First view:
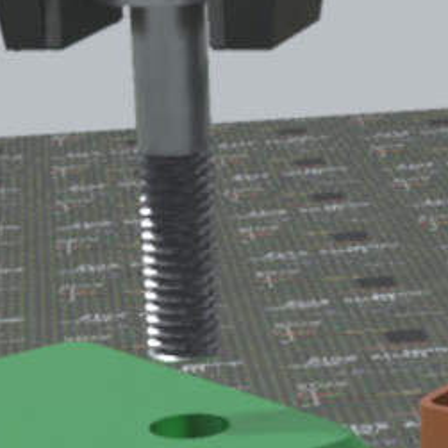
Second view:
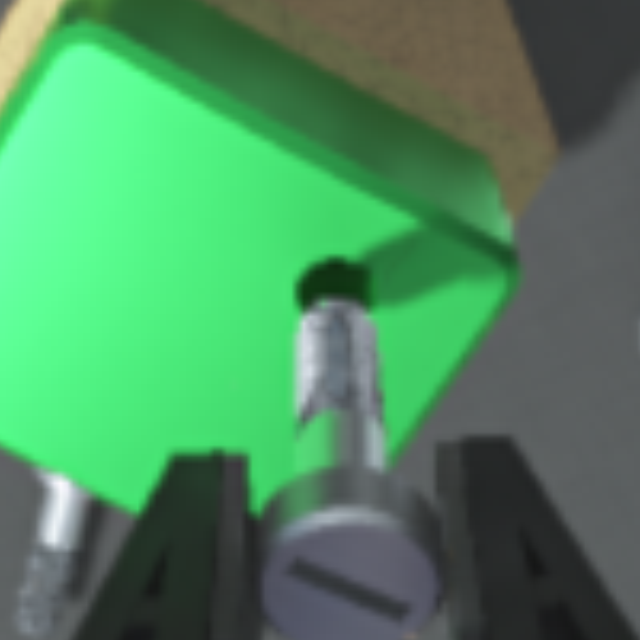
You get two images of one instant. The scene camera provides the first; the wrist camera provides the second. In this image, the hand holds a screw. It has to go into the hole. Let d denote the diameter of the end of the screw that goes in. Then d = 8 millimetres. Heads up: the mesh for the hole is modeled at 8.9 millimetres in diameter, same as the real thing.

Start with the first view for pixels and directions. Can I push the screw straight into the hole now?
Yes. It's lined up and straight, so slide it straight in.
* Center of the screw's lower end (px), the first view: (185, 353)
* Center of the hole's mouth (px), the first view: (190, 426)
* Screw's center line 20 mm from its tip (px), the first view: (175, 167)
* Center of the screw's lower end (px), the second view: (337, 332)
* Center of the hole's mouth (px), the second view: (336, 293)
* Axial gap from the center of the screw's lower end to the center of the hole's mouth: 8.2 mm
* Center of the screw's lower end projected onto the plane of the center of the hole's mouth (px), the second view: (336, 296)
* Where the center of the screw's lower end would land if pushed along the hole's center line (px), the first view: (189, 427)
